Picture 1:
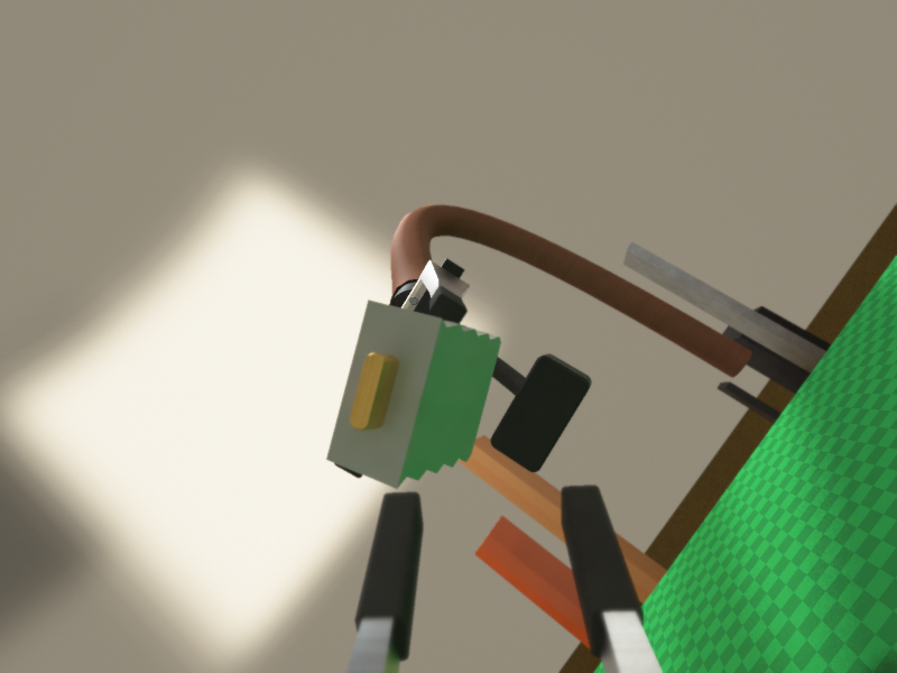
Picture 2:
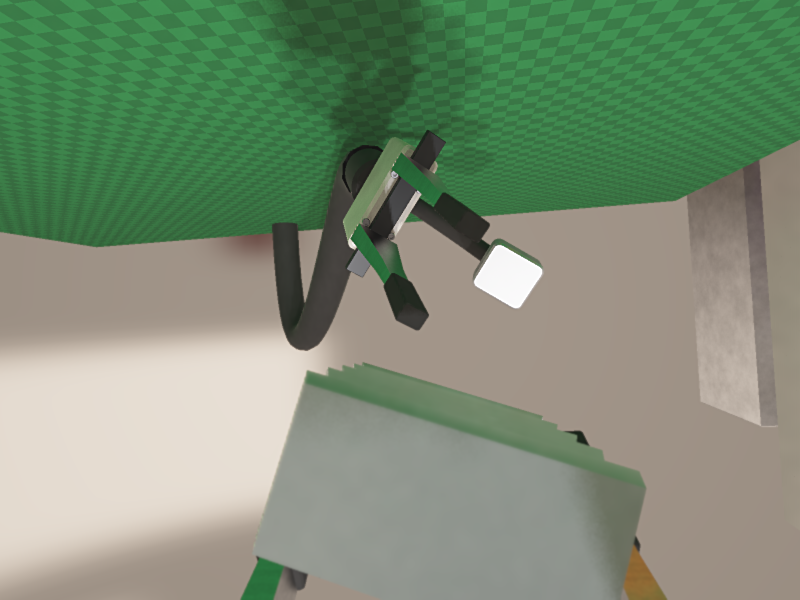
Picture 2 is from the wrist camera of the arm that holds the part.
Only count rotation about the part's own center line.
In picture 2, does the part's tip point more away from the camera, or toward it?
away
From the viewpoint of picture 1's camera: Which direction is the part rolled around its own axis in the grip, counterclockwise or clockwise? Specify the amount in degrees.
counterclockwise, 19°
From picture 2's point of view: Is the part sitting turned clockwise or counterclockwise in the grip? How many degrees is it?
clockwise, 19°
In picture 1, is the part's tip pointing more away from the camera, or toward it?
toward
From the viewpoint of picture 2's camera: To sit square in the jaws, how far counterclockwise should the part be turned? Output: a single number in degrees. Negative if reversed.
19
